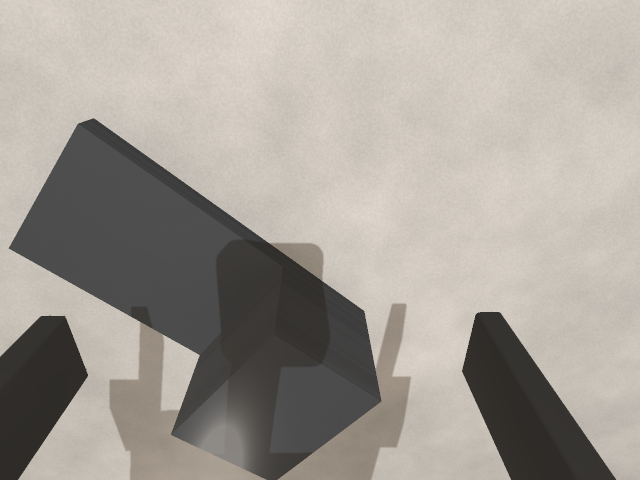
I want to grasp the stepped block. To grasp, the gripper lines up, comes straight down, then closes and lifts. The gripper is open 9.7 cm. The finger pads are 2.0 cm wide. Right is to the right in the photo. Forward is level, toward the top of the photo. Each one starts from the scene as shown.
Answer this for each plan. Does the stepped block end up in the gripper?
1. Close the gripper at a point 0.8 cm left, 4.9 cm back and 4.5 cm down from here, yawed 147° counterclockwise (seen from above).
Yes.
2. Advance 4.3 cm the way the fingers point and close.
No.
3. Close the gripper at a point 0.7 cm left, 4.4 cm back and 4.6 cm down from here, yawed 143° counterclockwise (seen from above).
Yes.
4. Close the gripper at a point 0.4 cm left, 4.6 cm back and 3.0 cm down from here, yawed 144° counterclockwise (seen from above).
Yes.
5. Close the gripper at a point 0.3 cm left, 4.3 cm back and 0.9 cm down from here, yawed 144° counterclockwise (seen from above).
No.
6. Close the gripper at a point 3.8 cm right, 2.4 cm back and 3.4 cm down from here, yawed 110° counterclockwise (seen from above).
No.
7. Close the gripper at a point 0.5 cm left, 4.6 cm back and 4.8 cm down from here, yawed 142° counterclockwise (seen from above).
Yes.
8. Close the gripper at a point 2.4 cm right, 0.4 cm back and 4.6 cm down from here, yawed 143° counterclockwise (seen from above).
No.
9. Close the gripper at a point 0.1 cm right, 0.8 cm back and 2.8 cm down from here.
No.
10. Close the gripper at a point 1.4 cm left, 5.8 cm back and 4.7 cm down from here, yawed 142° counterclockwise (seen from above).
Yes.
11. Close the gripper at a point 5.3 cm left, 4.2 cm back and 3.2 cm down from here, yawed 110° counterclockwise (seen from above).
No.
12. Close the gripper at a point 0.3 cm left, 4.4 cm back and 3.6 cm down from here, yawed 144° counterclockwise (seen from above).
Yes.
